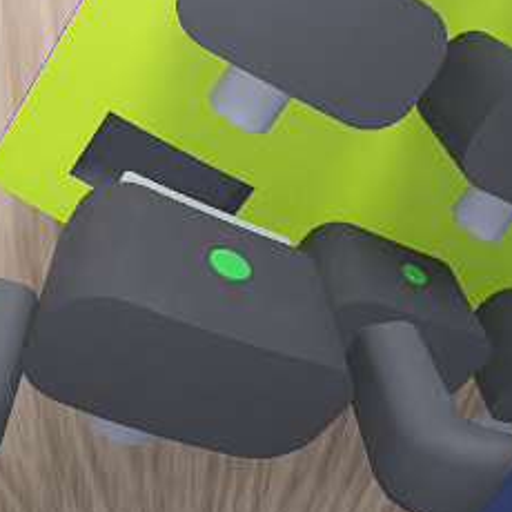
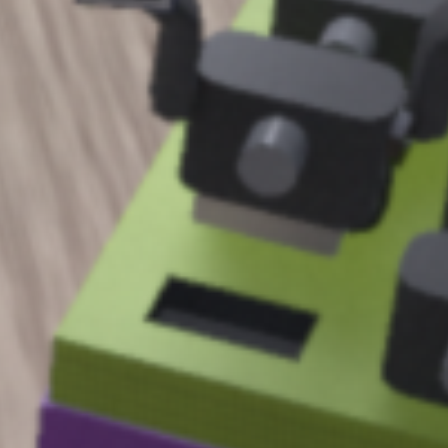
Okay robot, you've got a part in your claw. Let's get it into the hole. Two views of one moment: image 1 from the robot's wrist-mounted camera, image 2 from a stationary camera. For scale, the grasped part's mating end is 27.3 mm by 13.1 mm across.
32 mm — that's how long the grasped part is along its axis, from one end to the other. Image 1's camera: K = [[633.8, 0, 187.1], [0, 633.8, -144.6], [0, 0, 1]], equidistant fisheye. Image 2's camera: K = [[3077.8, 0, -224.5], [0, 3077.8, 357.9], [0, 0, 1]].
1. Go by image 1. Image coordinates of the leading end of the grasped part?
(188, 235)

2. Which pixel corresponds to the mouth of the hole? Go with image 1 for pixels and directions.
(161, 183)

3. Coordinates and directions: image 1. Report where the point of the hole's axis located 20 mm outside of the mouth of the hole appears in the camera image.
(150, 246)

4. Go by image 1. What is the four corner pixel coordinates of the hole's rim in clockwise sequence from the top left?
(109, 110), (255, 187), (209, 246), (68, 173)

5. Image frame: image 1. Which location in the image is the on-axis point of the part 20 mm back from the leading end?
(190, 321)

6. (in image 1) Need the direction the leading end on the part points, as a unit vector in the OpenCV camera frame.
[-0.01, -0.01, 1.00]

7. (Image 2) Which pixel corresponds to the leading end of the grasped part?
(270, 222)

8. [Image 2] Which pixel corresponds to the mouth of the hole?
(232, 317)

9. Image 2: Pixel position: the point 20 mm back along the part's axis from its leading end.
(288, 131)

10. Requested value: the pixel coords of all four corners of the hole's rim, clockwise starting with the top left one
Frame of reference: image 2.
(167, 273), (321, 313), (298, 362), (142, 321)

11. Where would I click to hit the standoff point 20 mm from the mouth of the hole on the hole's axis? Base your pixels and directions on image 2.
(243, 231)

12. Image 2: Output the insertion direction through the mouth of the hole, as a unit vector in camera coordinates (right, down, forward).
[-0.01, 0.77, 0.63]

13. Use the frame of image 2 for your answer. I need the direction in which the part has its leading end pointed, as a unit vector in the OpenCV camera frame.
[-0.06, 0.78, 0.62]

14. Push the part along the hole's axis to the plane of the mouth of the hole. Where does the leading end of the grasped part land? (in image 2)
(258, 307)

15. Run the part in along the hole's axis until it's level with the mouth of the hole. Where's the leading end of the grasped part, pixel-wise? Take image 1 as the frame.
(192, 173)

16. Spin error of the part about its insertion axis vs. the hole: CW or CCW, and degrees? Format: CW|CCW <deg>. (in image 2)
CCW 2

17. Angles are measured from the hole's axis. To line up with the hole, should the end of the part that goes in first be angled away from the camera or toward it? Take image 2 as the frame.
away

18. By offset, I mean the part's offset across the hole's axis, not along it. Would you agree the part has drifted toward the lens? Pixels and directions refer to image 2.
No

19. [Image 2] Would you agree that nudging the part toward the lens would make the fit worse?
No

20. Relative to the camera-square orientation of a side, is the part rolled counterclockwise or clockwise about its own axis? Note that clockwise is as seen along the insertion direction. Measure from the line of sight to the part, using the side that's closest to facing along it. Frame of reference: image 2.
Clockwise

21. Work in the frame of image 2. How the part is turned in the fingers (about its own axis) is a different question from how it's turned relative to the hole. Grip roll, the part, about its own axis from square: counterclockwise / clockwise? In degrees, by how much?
18 degrees clockwise

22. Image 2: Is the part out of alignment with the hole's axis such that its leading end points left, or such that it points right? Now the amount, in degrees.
3 degrees left

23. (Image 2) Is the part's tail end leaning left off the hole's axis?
No
